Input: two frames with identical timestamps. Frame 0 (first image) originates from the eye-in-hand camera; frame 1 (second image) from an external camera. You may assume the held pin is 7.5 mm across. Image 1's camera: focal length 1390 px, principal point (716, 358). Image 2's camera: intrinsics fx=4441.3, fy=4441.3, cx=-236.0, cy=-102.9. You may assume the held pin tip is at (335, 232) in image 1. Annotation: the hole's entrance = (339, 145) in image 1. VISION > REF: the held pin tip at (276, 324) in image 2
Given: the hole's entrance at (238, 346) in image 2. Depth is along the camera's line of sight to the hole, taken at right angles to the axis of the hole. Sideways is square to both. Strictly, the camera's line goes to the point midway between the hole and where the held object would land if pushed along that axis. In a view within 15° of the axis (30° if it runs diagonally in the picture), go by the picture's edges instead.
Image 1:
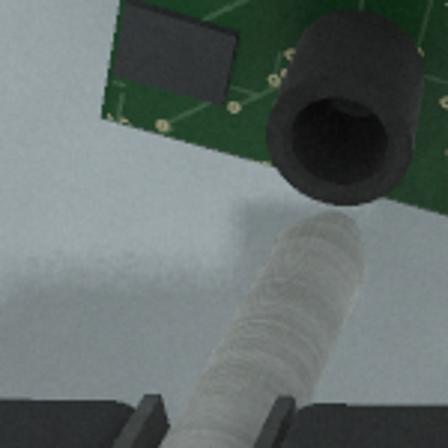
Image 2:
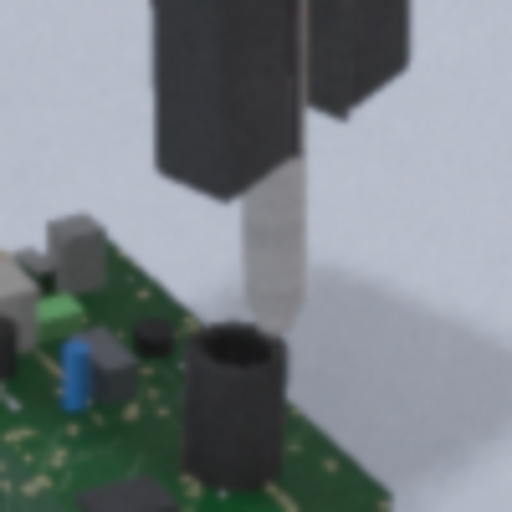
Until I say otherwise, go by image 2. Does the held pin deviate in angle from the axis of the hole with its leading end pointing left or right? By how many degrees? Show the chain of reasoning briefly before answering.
Leading end at (276, 324)
10 mm back along its center line: (275, 252)
If it were straight, that would be at (281, 248)
The difference has a component of 5.9 px left
At about 8.94 px/mm, that's 5.9 / 8.94 = 0.7 mm
Its rear end leans asin(0.7 / 10) = 4° that way, so its leading end points right
So: 4° right
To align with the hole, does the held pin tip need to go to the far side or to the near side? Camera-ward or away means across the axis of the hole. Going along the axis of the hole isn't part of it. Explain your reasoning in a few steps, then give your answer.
Image 2: leading end at (276, 324), hole at (238, 346)
Image 1: leading end at (335, 232), hole at (339, 145)
Let g be the gap along the axis, d the offset away from image 2's camera, and s the offset to the right in image 2
s ≈ 4.1 mm
In image 2 it looks 2.8 mm out along the axis: 0.86 g + 0.52 d = 2.8
In image 1 it looks 7.0 mm out along the axis: 0.44 g - 0.75 d + 0.49 s = 7.0
Solving: g = 5.4 mm, d = -3.5 mm
So: far side
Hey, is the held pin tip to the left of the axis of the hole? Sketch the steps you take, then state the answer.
Leading end at (276, 324), hole at (238, 346)
Gap along the axis ≈ 5.4 mm
Pushed straight in, it lands at (273, 364)
Its miss has a component of 36.4 px right
Scale that way ≈ 8.78 px/mm
Offset = 36.4 / 8.78 = 4.1 mm
So: no
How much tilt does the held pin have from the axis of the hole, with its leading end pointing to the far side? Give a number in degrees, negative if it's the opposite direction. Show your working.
If it were straight, the held pin would be seen about 59° from end-on
It's seen about 53° from end-on
Its rear end leans 59 - 53 = 6° to the near side, so its leading end points to the far side
So: 6
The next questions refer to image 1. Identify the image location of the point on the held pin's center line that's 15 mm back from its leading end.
(285, 331)
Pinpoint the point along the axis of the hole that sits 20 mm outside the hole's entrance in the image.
(306, 263)
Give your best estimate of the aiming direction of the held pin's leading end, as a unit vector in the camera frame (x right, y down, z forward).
[0.02, -0.56, 0.83]
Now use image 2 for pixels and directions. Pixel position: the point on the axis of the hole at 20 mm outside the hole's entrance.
(247, 194)
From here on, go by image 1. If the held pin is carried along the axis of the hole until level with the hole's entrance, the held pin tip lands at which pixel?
(342, 202)
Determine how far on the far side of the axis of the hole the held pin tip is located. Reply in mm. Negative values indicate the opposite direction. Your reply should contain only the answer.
5.2
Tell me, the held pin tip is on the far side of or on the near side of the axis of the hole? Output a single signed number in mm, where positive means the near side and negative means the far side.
-5.2
